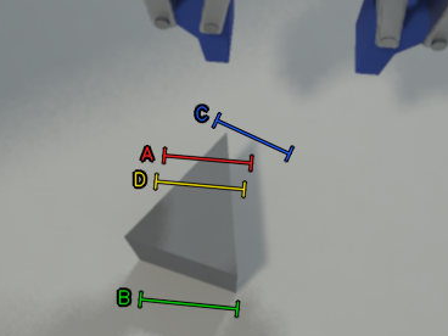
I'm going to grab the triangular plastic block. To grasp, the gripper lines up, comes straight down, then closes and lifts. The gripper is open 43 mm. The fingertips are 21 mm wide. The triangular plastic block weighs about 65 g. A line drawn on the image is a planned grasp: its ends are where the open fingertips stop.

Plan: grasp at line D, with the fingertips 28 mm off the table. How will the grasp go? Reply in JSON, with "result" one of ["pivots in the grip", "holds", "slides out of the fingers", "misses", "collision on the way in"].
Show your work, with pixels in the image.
Open fingertips: [156, 181] and [244, 189]
Way in: clear.
The fingers overlap it by 17 mm from their tips.
Width at the pads: 27 mm
Once gripped, the pads press on it about 25° from head-on.
Weight: about 65 g
Center of mass: [199, 225], 18 mm horizontally from the middle of where it's gripped
The pads can hold that.
Answer: {"result": "holds"}
